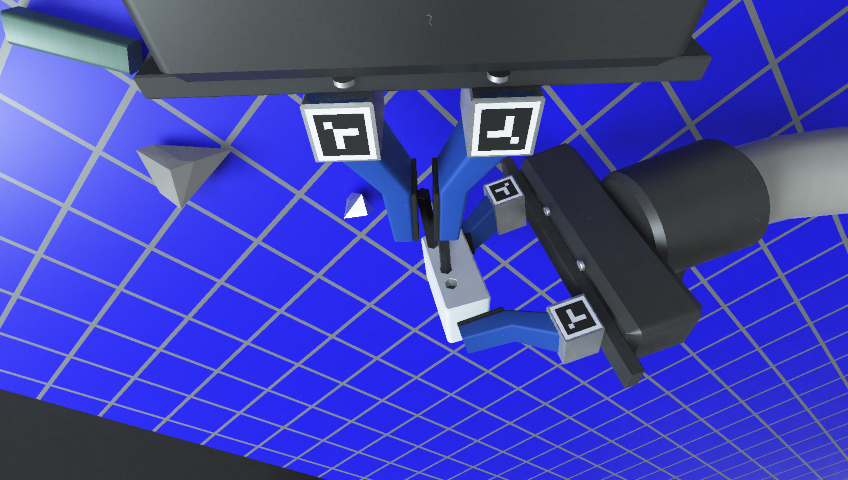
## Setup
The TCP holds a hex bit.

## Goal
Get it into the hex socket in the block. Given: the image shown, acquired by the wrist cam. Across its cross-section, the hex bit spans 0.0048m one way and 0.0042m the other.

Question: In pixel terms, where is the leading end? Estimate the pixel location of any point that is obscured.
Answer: x=432, y=243
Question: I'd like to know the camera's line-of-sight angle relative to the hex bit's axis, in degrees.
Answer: 30 degrees
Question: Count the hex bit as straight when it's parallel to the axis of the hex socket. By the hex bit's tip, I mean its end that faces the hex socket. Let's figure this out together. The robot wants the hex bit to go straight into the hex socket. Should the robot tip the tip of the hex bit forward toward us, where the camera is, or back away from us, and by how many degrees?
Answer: Forward toward us, 9 degrees.
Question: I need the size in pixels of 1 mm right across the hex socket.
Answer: 2.3
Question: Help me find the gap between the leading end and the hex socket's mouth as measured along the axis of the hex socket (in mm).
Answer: 27.5 mm
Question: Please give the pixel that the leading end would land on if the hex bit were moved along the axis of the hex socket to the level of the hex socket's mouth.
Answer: x=437, y=282
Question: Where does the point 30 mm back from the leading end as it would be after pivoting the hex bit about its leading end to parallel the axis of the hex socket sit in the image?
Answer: x=426, y=187
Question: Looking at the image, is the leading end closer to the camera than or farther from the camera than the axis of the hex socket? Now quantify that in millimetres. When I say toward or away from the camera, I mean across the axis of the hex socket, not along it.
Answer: farther, 1.1 mm
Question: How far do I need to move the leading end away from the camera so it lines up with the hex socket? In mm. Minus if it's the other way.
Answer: -1.1
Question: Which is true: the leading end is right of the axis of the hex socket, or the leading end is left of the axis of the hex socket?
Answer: left
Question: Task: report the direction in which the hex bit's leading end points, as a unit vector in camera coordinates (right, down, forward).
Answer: [0.12, 0.50, 0.86]
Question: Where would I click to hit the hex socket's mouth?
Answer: x=451, y=283
